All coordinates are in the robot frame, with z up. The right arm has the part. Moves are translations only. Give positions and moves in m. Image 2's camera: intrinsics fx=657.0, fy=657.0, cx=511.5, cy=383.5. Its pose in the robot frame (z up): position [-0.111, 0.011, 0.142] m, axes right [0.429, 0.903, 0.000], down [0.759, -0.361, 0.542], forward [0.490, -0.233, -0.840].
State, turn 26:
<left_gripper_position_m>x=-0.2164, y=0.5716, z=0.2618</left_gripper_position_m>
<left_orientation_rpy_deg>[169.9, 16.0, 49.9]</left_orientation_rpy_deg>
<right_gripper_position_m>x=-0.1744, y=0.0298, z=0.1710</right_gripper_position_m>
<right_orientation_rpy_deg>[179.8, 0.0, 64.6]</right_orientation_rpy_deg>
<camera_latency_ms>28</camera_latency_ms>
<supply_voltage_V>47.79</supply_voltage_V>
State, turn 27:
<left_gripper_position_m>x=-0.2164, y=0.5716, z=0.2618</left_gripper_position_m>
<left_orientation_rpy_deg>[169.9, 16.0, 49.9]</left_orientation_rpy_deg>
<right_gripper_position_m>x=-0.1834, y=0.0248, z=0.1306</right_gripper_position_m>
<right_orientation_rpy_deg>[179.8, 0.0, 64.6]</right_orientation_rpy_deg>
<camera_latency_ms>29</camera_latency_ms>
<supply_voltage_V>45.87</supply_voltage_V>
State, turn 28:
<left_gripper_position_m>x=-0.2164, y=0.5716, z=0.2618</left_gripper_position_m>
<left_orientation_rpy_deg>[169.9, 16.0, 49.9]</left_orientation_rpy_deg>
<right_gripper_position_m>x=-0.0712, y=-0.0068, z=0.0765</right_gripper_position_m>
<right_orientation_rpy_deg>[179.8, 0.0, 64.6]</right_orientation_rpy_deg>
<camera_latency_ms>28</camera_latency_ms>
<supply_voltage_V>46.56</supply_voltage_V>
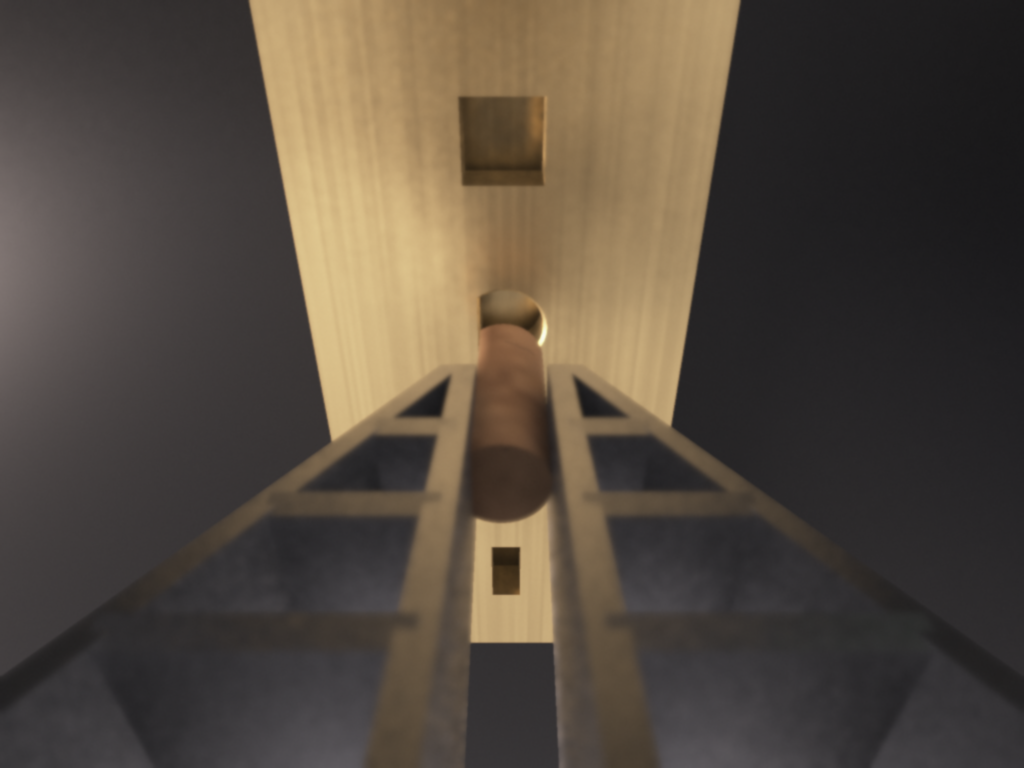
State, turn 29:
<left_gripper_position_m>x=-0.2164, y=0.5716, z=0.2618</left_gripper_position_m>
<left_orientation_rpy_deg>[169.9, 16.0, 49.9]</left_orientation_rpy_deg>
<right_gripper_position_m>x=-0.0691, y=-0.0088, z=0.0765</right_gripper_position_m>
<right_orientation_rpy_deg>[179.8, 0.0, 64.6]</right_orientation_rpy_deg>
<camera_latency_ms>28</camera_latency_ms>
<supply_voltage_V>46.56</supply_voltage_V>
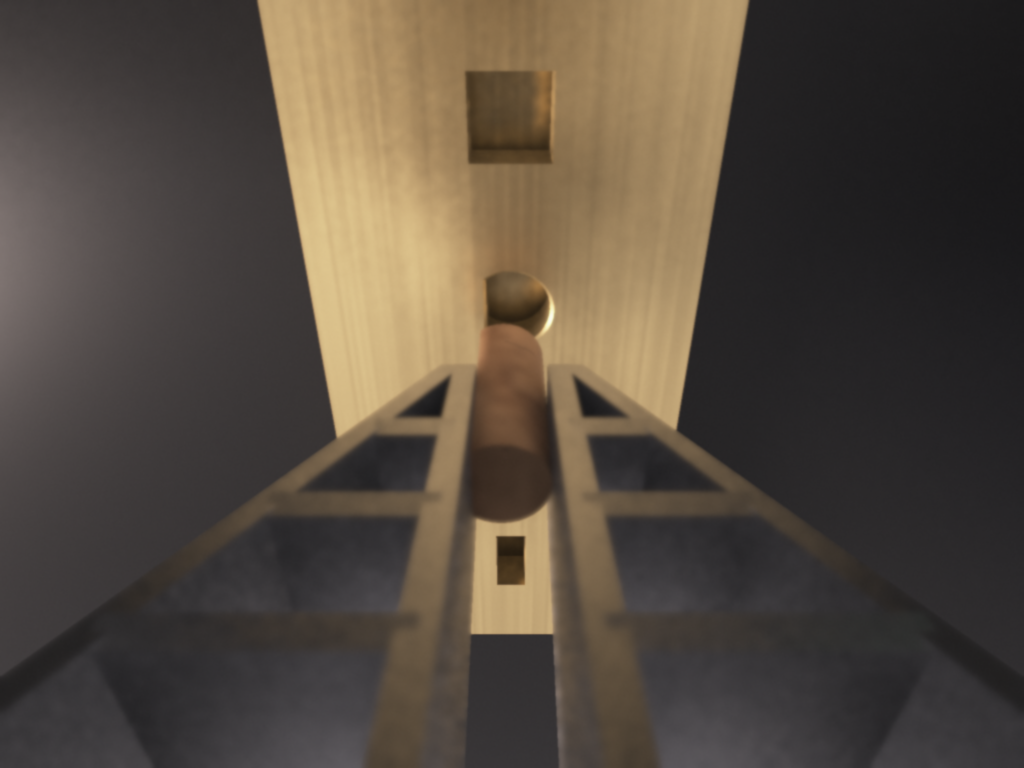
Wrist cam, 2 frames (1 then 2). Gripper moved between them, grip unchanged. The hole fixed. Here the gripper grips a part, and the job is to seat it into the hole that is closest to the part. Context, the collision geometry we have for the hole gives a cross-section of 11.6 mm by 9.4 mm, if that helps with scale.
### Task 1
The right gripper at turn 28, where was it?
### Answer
x=-0.0712, y=-0.0068, z=0.0765
